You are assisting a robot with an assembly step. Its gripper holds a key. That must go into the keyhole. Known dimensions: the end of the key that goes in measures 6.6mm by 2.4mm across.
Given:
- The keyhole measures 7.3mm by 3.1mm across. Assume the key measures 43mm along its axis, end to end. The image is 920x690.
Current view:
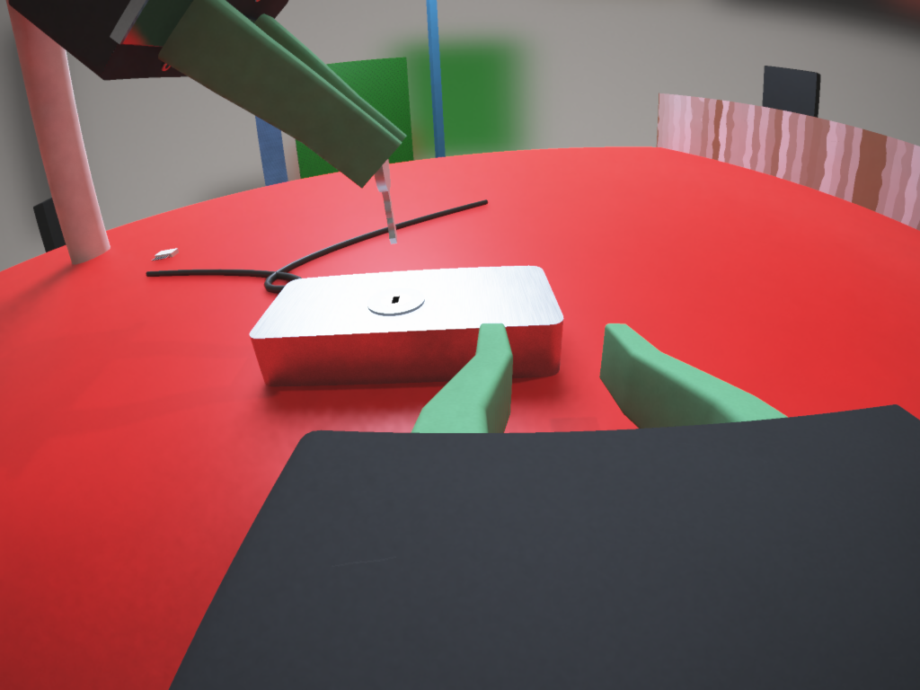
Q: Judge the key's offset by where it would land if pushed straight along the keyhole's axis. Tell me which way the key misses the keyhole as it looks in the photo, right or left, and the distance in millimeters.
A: Right, 2 millimeters

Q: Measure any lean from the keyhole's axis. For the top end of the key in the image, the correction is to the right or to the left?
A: right

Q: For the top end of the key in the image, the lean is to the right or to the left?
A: left
